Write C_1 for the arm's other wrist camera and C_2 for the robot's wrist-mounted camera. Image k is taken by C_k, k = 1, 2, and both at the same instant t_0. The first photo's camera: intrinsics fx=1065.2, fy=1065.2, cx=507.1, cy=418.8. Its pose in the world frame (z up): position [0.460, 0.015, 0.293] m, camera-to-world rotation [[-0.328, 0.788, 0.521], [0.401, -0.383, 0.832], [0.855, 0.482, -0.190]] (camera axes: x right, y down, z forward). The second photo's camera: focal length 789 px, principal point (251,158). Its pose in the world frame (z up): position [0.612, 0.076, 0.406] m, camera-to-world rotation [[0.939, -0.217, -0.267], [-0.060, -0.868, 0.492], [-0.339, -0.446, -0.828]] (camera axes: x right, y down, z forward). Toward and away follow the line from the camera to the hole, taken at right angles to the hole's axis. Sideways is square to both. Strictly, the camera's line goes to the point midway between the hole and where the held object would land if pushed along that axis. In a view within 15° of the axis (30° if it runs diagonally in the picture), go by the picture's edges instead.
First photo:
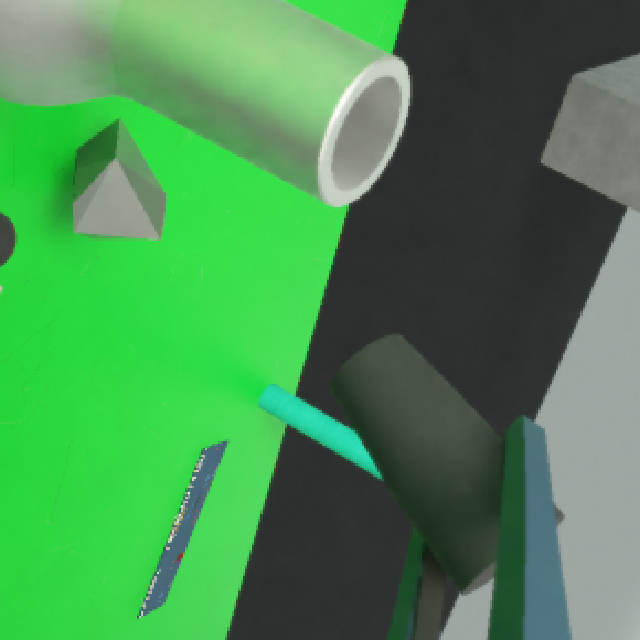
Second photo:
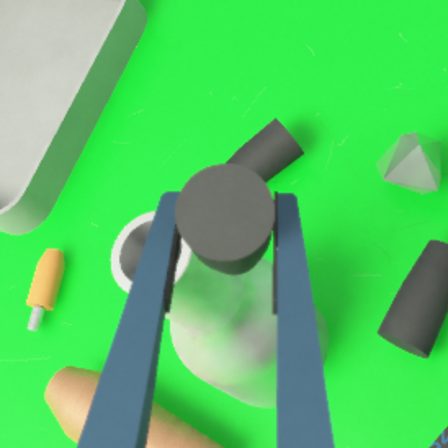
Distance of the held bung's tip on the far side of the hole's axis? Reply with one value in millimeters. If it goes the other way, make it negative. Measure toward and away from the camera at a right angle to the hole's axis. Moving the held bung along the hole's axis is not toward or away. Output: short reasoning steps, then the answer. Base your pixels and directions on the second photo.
The second photo: tip at (233,246), hole at (150,251)
The first photo: tip at (367,364), hole at (367,134)
Let g be the gap along the axis, d the offset away from the second photo's camera, and s the offset downward in the second photo
s ≈ -15.4 mm
In the second photo it looks -15.3 mm out along the axis: 0.57 g + 0.82 d + 0.05 s = -15.3
In the first photo it looks 15.4 mm out along the axis: 0.91 g + 0.18 d - 0.37 s = 15.4
Solving: g = 16.4 mm, d = -29.1 mm
Answer: -29.1
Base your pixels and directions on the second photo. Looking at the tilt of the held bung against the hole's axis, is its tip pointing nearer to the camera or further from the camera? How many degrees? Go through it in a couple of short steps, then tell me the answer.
Tip at (233,246)
30 mm back along its center line: (227,220)
If it were straight, that would be at (184,196)
The difference has a component of 43.0 px nearer to the camera
At about 3.92 px/mm, that's 43.0 / 3.92 = 11.0 mm
Its rear end leans asin(11.0 / 30) = 22° that way, so its tip points further from the camera
Answer: 22° further
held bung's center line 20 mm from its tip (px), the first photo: (440,459)
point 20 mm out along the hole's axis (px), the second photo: (116,225)
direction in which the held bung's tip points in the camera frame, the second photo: [0.02, 0.28, 0.96]
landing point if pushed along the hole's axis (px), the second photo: (255,267)
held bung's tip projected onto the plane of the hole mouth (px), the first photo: (286,317)
